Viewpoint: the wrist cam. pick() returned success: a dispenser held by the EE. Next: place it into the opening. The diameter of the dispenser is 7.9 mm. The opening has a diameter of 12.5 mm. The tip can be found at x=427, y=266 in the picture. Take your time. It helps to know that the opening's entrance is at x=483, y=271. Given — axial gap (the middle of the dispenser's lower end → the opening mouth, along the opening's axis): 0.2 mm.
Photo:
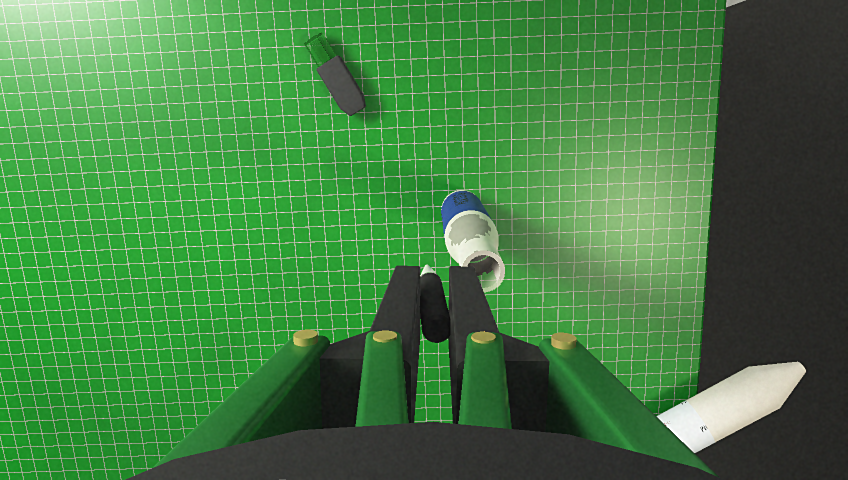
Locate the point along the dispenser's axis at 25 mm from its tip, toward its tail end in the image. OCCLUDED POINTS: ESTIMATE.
x=430, y=287
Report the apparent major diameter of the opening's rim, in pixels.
34
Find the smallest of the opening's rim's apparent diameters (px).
33
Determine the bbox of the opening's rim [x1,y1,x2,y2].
[466, 255, 500, 287]
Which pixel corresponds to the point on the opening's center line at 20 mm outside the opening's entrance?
x=489, y=288
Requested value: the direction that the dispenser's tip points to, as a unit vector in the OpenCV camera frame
[-0.04, -0.23, 0.97]
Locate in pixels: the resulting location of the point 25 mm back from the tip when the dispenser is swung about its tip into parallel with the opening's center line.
x=426, y=287
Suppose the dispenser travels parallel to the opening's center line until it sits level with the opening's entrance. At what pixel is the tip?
x=427, y=266
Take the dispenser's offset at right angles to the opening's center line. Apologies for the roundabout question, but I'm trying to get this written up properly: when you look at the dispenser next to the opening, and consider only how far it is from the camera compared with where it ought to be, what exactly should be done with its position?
Move it farther from the camera
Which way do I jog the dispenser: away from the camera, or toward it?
away
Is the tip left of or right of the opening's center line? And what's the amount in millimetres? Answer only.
19.9 mm left
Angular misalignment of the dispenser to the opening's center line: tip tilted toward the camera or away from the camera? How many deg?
1.0° toward
